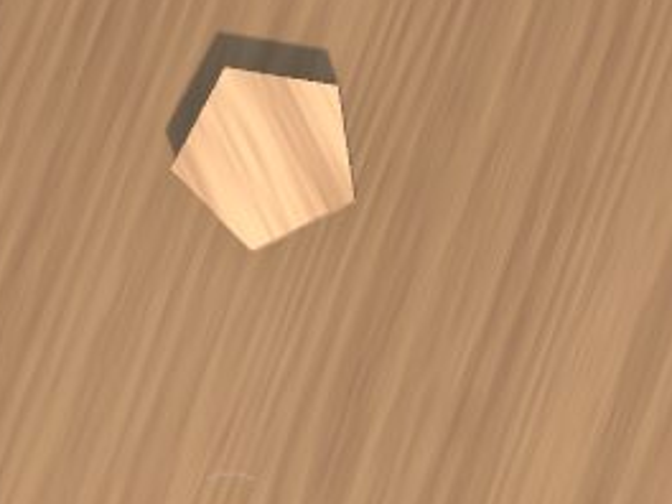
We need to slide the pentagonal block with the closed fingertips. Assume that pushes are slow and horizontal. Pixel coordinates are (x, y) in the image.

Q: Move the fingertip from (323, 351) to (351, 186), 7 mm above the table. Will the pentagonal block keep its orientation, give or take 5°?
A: No
